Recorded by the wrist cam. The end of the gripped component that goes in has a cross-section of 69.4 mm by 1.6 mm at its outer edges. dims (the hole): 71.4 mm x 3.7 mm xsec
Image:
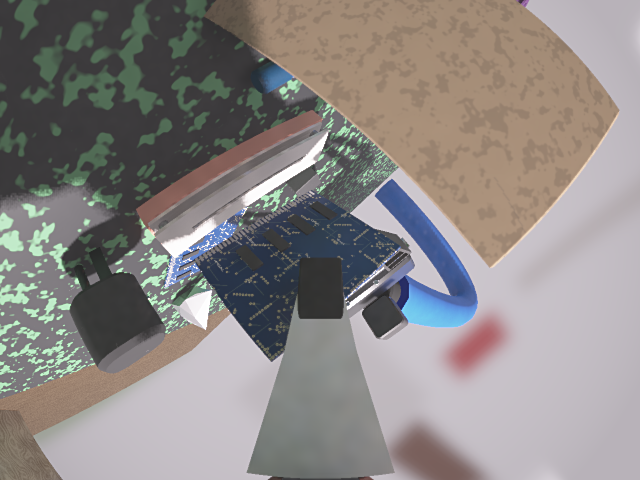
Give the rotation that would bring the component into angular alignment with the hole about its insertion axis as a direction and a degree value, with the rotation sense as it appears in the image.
anticlockwise 6 deg
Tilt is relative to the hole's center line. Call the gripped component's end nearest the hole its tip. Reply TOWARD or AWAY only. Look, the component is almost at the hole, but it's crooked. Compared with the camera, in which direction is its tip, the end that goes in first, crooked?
AWAY
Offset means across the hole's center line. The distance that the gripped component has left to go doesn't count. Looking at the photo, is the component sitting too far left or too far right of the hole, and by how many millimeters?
Too far left, 8.5 mm
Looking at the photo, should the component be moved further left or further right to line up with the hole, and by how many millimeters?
Further right, 8.5 mm
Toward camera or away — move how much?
4.1 mm away from the camera.
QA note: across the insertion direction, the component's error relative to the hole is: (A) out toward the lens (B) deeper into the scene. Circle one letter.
A
